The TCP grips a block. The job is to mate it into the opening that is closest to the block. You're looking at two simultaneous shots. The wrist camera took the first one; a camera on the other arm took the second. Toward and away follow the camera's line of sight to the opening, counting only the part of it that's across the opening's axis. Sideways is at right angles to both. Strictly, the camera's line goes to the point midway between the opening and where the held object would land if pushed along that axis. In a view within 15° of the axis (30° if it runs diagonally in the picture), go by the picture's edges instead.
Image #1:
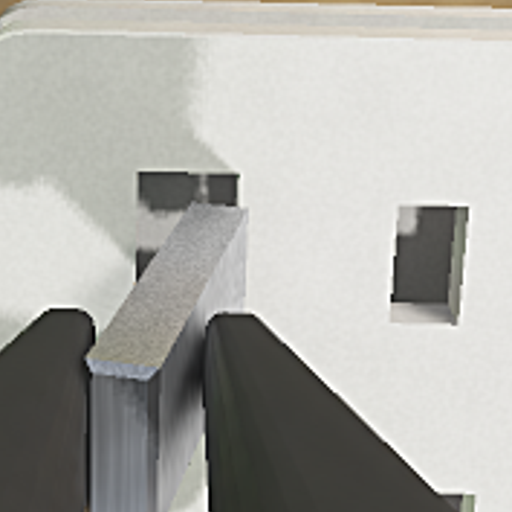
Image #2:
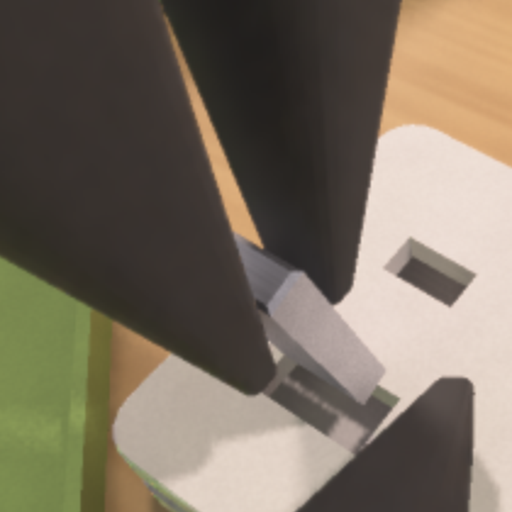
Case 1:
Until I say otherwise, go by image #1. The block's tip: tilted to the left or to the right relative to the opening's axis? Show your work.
Tip at (219, 269)
30 mm back along its center line: (153, 389)
If it were straight, that would be at (232, 396)
The difference has a component of 78.5 px to the left
At about 11.23 px/mm, that's 78.5 / 11.23 = 7.0 mm
Its rear end leans asin(7.0 / 30) = 13° that way, so its tip points to the right
Answer: right
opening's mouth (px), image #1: (185, 258)
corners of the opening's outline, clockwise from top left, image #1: (137, 171), (239, 173), (232, 343), (133, 340)
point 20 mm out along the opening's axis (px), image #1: (189, 333)
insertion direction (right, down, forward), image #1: [0.02, -0.27, 0.96]
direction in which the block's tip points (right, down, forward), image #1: [0.26, -0.26, 0.93]
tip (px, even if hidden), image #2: (337, 364)
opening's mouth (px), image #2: (327, 393)
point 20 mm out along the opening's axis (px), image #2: (305, 328)
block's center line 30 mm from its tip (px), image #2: (269, 297)
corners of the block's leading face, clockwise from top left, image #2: (311, 331), (381, 373), (363, 399), (294, 355)
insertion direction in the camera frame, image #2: [0.01, 0.57, 0.82]
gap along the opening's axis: 3.5 mm
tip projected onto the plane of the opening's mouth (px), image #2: (340, 375)
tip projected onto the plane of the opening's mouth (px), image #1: (217, 257)
